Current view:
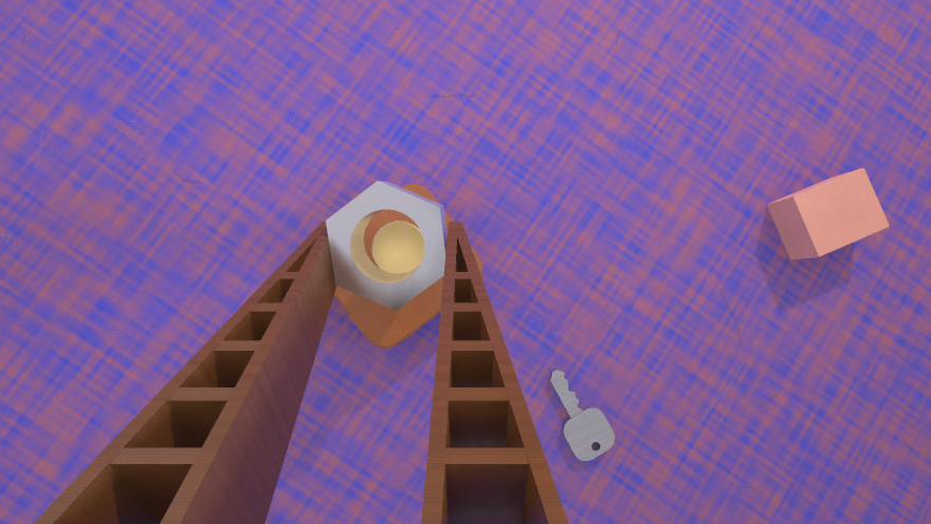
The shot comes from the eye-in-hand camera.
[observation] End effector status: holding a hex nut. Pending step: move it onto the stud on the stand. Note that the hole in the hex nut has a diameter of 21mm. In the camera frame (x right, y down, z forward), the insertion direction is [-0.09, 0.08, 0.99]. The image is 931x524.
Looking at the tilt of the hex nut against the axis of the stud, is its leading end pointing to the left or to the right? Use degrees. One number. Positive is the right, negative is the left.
5
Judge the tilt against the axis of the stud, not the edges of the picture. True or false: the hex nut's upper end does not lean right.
true
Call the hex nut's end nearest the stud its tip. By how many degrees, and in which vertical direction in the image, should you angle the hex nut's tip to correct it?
13° down
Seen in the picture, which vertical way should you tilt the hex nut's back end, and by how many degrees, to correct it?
Up, 13°
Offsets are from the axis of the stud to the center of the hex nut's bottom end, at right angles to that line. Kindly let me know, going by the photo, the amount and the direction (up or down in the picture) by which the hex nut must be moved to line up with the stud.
Down, 1.0 mm
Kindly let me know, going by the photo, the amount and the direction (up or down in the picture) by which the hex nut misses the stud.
Up, 1.0 mm
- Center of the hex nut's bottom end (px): (396, 240)
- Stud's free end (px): (399, 248)
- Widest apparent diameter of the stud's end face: 53 px
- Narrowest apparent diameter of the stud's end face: 52 px
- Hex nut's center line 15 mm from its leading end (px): (388, 246)
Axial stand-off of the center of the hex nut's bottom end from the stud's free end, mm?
Hard to tell when looking along the axis: roughly 1 to 18 mm. A side view would settle it.
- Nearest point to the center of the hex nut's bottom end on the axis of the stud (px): (396, 243)
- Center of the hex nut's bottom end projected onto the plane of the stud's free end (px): (399, 245)
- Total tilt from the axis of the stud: 14°
